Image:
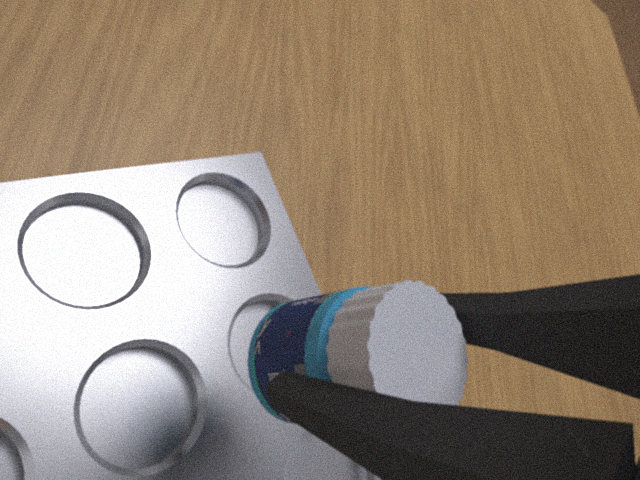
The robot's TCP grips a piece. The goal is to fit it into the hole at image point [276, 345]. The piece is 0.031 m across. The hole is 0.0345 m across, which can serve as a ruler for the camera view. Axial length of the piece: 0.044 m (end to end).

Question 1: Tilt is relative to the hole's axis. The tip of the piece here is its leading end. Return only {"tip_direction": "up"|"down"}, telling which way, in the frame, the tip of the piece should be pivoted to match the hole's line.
{"tip_direction": "down"}
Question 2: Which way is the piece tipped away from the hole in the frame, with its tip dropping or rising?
rising
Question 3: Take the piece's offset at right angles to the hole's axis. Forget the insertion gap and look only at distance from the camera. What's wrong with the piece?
Too close to the camera.
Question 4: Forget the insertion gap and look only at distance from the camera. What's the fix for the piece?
Move it away from the camera.
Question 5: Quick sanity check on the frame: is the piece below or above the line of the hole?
Below
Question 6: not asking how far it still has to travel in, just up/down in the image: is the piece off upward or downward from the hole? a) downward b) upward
a
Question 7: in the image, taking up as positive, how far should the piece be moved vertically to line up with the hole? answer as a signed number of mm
+6.3 mm
